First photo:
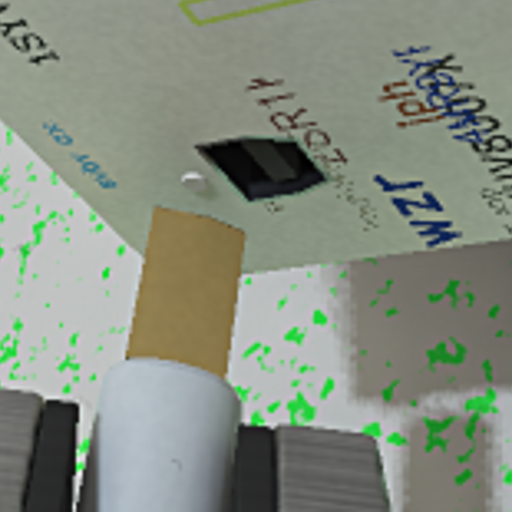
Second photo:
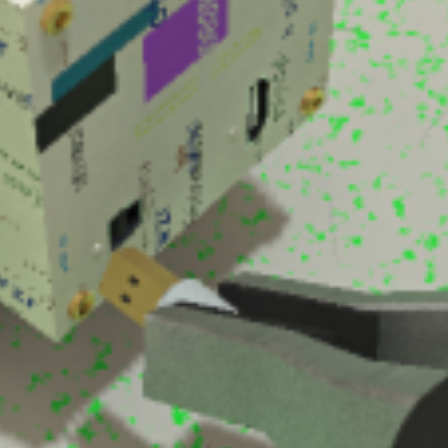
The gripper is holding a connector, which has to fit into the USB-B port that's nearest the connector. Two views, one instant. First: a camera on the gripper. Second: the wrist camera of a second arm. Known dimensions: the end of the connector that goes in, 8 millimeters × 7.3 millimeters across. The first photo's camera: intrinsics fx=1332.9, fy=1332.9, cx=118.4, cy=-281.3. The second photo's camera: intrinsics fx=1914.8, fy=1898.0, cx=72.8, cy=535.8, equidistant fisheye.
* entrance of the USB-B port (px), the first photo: (267, 167)
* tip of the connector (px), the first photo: (198, 238)
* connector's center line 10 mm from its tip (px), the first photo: (177, 365)
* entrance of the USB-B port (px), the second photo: (125, 223)
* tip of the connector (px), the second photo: (118, 266)
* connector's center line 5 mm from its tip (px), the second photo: (140, 283)
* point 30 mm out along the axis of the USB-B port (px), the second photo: (267, 323)
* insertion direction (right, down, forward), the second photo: [-0.73, -0.58, 0.36]
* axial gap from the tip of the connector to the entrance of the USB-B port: 4.4 mm
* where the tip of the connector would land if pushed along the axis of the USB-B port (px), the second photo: (98, 252)
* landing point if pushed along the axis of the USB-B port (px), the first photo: (203, 188)

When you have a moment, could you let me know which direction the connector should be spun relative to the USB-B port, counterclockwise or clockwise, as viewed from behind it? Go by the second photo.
Counterclockwise

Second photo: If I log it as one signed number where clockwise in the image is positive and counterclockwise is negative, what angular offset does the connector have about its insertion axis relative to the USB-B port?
32°

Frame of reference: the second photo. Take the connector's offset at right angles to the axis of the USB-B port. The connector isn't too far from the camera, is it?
No, it isn't.

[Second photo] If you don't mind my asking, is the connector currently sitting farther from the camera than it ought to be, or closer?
closer
